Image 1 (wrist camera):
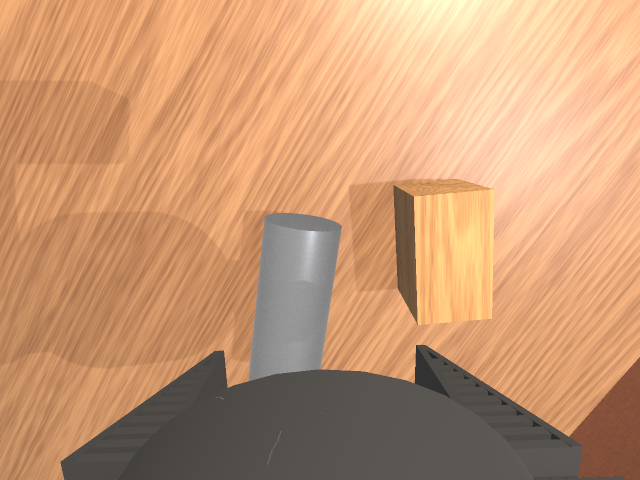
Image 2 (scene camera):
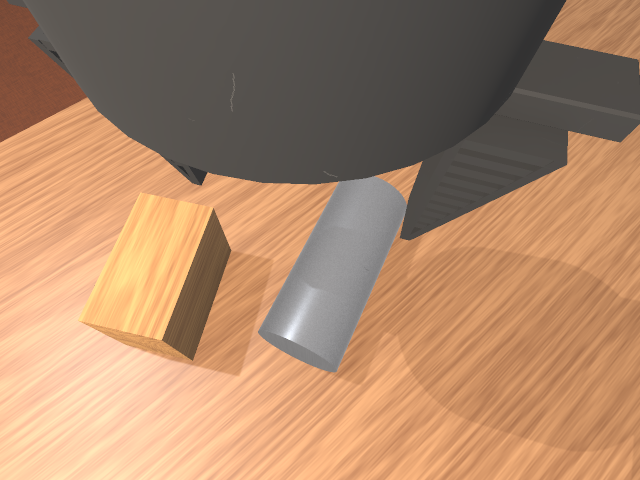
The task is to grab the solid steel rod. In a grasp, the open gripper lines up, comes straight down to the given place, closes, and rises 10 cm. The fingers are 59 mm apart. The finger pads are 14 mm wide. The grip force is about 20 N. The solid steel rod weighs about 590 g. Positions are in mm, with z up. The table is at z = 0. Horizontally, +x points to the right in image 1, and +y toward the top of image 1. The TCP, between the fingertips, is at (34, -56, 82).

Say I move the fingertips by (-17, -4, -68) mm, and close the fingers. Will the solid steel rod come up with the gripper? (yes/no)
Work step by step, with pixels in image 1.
Open fingertips: (221, 297) and (344, 294)
Their height above the table: 14 mm
Way in: clear.
The fingers overlap it by 21 mm from their tips.
Width at the pads: 36 mm
Once gripped, the pads press on it about 5° from head-on.
Weight: about 590 g
Center of mass: (293, 303), 3 mm horizontally from the middle of where it's gripped
The pads can hold that.
Answer: yes

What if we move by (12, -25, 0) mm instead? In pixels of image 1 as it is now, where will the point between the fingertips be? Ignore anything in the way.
(356, 436)

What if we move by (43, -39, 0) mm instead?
(448, 469)

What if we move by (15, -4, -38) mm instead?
(357, 323)

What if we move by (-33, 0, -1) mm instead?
(214, 367)

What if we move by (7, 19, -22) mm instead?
(338, 285)

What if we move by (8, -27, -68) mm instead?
(335, 339)
